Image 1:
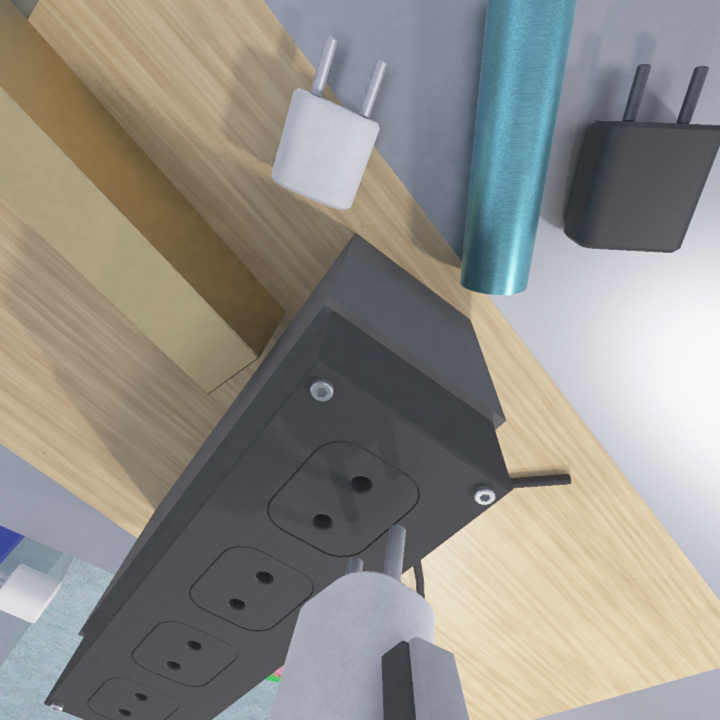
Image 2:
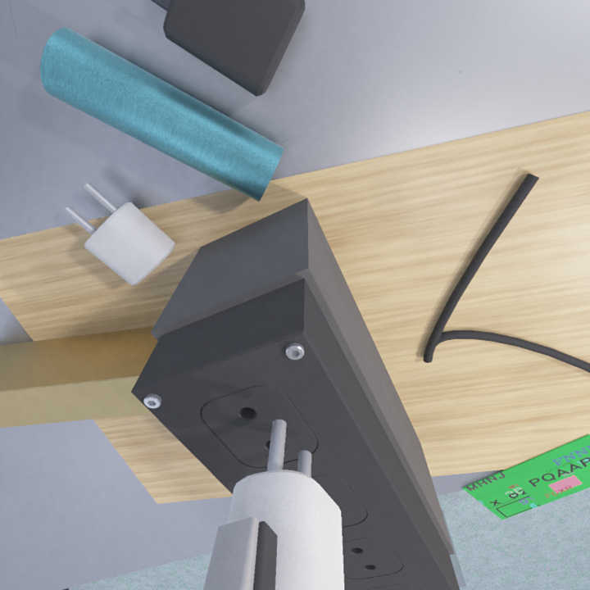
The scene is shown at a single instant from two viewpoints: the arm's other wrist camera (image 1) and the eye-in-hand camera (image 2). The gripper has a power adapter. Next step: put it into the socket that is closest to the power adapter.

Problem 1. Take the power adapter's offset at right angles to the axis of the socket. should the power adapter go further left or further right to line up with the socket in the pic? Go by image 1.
further left

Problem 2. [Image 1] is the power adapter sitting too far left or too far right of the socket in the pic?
too far right

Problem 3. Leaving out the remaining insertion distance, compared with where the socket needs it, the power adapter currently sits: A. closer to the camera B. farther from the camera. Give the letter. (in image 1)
B

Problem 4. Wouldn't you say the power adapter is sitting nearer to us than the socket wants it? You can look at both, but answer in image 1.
No

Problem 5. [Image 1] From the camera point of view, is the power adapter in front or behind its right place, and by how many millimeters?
Behind, 6.7 mm

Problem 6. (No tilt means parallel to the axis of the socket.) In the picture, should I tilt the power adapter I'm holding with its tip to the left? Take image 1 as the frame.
Yes

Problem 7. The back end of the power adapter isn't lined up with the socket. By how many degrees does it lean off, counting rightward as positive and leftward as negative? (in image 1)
-5°

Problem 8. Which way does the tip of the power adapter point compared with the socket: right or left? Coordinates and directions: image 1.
Right
